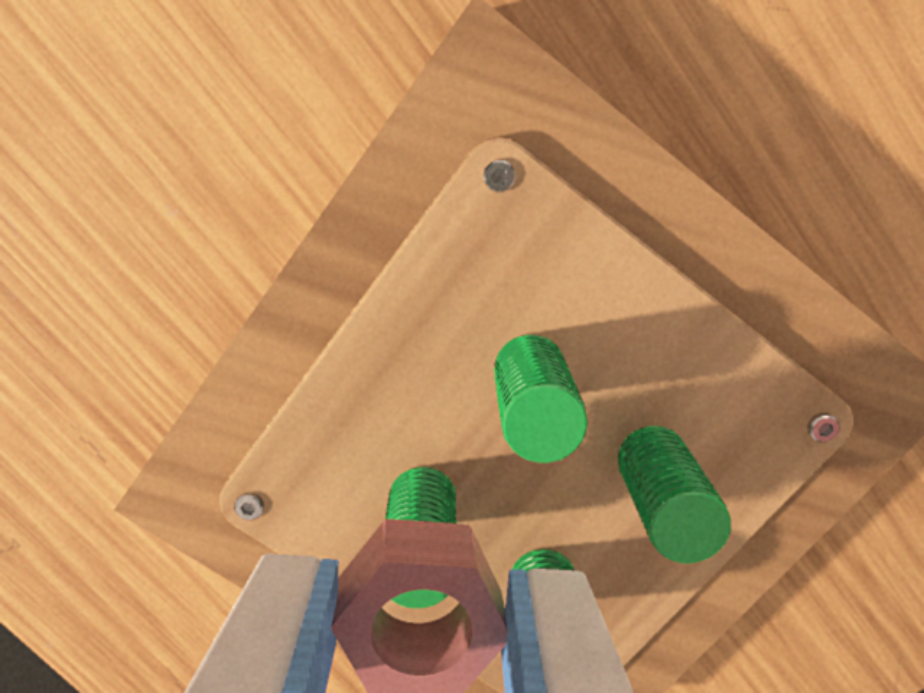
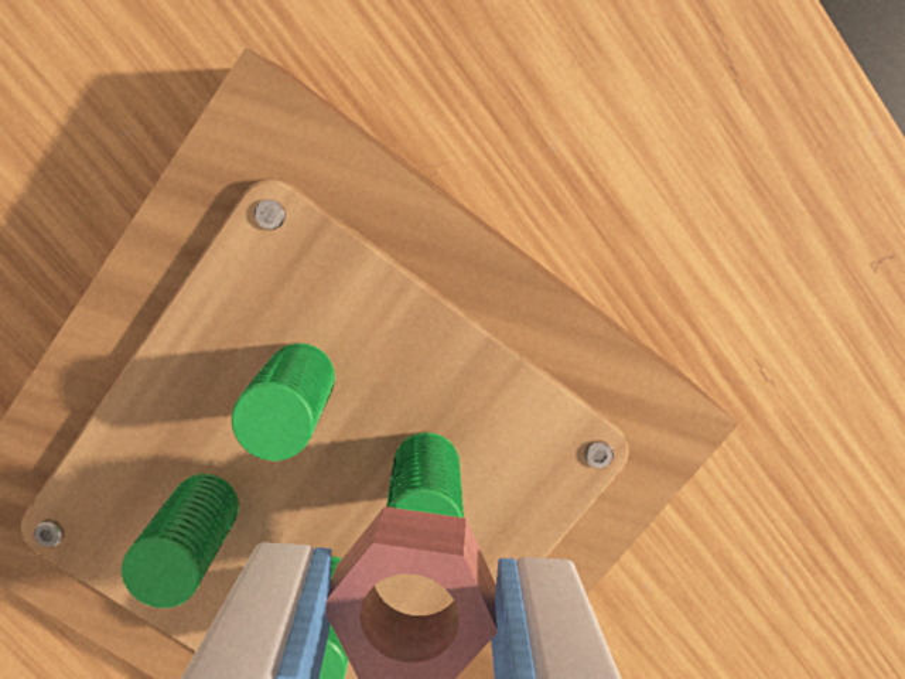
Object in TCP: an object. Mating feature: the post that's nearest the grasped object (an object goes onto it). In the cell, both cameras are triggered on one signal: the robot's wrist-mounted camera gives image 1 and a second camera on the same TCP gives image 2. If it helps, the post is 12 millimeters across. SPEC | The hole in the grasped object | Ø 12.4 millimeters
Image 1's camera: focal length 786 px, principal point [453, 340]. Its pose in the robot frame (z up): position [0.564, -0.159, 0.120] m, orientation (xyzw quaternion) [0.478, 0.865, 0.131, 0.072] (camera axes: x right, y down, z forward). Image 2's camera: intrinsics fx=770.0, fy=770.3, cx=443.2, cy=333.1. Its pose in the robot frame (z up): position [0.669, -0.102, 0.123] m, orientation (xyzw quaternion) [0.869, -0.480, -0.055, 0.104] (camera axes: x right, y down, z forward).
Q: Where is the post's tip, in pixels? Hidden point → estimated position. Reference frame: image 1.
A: [416, 576]
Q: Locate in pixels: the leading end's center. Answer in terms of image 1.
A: [419, 583]
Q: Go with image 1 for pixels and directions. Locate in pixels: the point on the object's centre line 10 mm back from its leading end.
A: [421, 632]
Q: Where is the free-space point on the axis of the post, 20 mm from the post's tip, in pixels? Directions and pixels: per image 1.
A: [409, 673]
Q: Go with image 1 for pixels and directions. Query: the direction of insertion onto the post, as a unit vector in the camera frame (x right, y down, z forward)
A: [0.00, -0.30, 0.95]
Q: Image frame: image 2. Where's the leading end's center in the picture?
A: [417, 575]
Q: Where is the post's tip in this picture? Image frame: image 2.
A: [423, 527]
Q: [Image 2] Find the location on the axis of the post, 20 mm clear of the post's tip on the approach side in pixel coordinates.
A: [420, 606]
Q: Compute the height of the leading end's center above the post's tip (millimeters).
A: 7.0
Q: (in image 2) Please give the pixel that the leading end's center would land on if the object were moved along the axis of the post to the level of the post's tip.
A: [418, 549]
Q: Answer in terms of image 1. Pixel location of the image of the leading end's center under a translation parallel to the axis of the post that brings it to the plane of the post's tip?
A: [421, 554]
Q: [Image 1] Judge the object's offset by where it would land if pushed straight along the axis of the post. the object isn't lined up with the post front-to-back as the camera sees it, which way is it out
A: forward, toward the camera
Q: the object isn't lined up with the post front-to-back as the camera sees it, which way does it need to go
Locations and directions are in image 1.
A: back, away from the camera
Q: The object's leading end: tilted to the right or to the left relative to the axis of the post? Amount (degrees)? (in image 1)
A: 3.9° left
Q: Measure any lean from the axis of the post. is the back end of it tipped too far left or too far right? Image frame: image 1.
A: right
